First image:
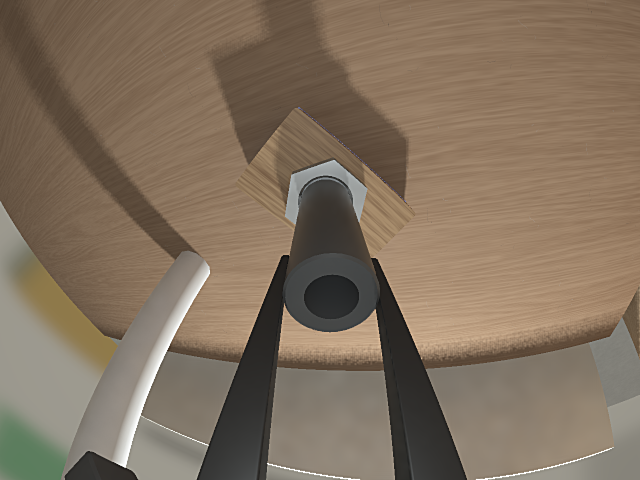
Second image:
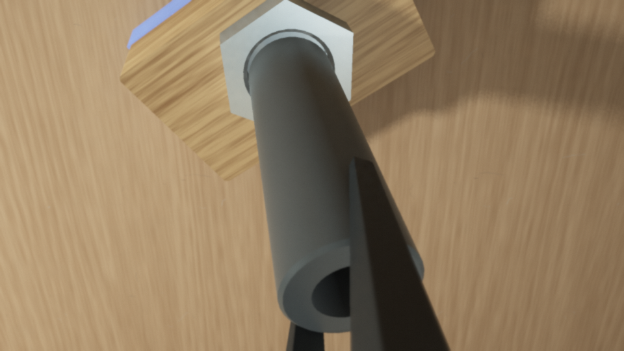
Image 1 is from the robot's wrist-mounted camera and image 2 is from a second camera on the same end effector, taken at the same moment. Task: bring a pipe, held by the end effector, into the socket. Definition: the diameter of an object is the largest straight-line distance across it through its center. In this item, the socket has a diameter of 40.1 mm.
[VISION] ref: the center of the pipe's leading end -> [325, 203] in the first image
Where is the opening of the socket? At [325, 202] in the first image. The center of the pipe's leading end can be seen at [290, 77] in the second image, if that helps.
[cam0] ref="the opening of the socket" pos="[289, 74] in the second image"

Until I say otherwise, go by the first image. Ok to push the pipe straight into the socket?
Yes. It's lined up and straight, so guide it straight in.
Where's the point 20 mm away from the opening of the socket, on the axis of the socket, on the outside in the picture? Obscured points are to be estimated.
[326, 210]
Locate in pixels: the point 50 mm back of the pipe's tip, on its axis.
[327, 228]
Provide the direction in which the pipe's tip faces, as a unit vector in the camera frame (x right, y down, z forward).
[0.01, -0.40, 0.91]
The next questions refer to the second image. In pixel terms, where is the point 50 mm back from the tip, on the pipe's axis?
[307, 136]
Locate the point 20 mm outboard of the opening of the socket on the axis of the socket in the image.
[295, 94]
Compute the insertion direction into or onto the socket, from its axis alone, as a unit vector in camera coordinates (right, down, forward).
[-0.17, -0.62, 0.76]
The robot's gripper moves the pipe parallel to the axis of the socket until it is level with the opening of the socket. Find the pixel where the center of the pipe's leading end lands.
[289, 74]
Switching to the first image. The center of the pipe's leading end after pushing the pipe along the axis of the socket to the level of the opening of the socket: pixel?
[325, 202]
